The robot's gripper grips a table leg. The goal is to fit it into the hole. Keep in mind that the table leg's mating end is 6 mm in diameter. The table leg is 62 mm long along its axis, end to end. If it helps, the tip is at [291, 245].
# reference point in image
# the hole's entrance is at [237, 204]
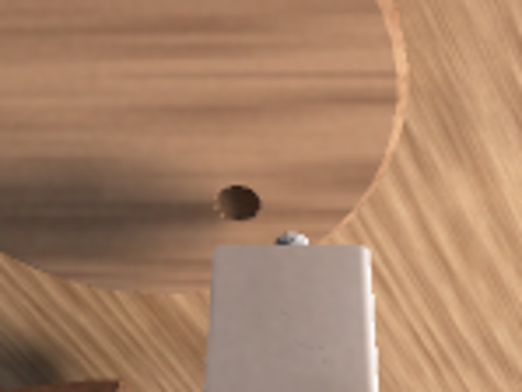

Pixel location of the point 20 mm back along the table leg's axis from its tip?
[291, 330]

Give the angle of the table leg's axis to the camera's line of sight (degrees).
41

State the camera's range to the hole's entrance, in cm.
18.5 cm

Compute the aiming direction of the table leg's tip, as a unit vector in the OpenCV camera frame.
[-0.04, -0.57, 0.82]

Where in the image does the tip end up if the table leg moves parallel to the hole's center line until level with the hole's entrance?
[291, 210]

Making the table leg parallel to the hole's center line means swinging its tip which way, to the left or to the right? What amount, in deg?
0°

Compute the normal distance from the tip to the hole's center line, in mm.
9.4
